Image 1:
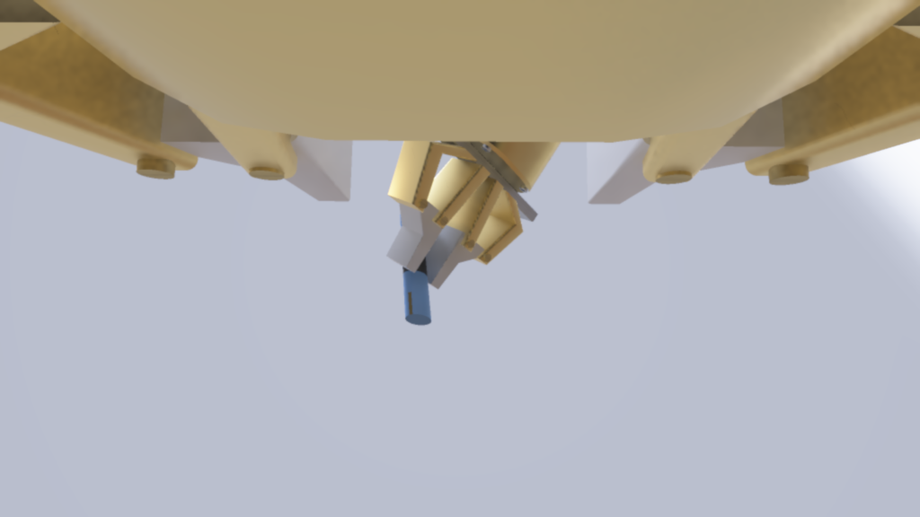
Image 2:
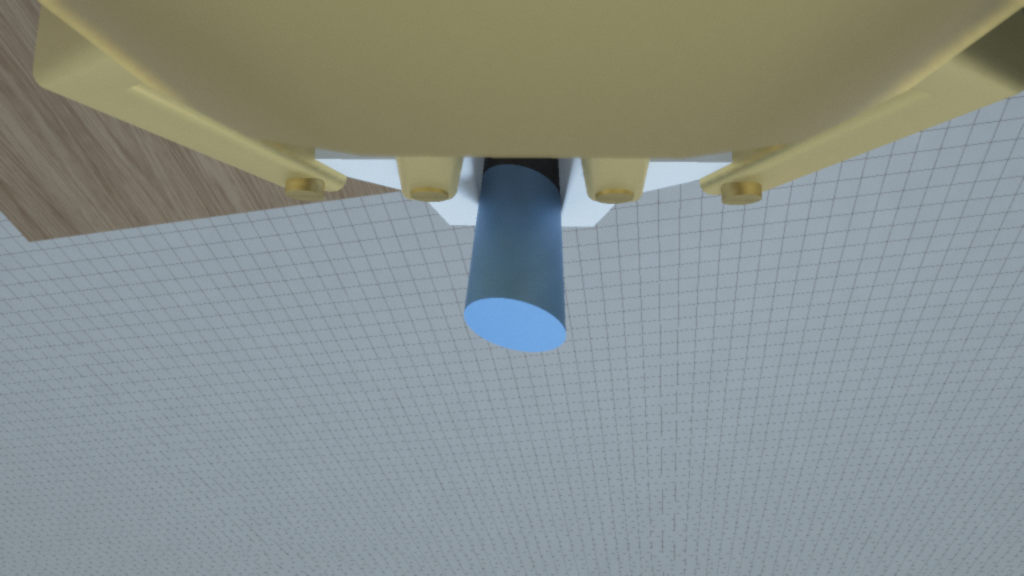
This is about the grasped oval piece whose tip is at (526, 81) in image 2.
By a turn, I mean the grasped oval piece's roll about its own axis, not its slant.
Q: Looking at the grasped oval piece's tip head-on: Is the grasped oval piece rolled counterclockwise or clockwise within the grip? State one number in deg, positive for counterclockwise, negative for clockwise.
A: +24.4

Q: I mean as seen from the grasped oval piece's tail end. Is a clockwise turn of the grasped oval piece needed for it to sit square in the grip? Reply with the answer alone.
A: no

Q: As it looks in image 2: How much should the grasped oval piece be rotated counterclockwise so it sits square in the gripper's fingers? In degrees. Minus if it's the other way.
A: +24.4
